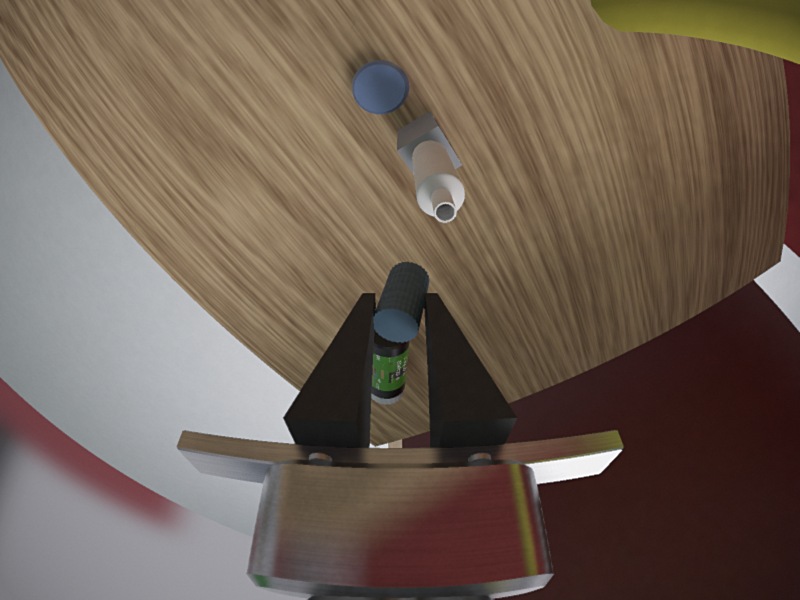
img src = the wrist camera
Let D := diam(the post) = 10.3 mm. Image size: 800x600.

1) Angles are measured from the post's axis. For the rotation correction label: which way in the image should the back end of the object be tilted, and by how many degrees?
Right, 12°

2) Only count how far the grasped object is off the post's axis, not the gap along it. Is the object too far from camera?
Yes

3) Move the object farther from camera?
No

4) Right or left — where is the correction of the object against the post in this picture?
Right

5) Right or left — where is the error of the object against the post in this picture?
Left

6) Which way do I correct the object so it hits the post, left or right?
right
